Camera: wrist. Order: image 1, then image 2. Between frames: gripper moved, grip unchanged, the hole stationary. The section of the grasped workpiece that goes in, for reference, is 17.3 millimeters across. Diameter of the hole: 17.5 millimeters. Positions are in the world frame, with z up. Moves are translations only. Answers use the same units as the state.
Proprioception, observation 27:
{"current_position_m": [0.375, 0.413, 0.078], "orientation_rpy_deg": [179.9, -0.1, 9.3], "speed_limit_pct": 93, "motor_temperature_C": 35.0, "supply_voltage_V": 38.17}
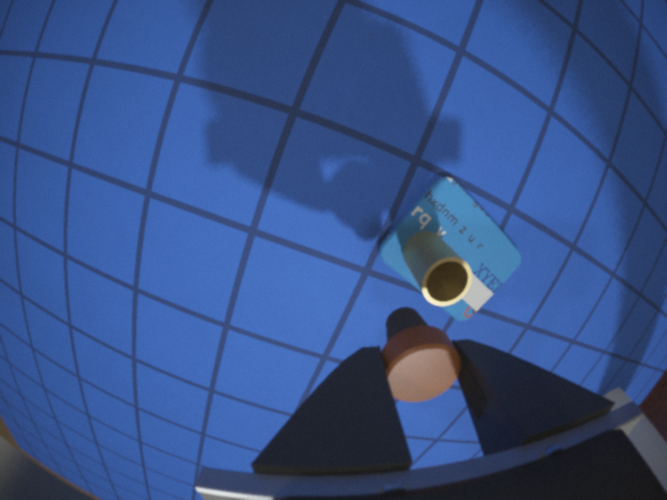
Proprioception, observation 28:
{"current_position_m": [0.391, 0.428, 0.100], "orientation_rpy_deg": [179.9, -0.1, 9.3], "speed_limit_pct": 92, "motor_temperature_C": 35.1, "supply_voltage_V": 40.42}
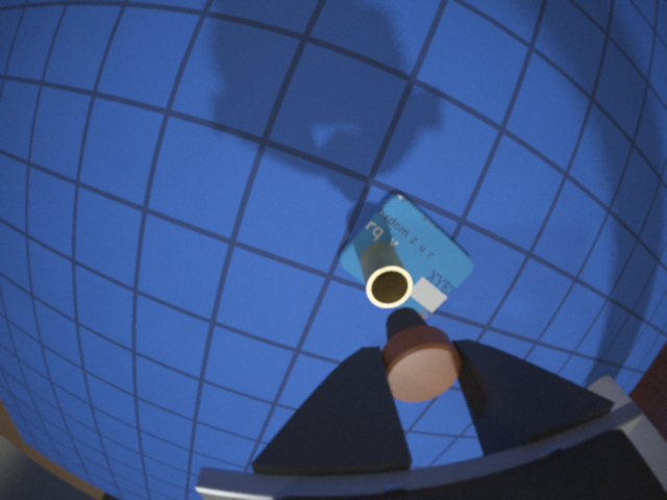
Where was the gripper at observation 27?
[0.375, 0.413, 0.078]
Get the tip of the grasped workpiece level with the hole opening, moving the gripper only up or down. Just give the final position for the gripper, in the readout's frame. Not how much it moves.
[0.391, 0.428, 0.072]
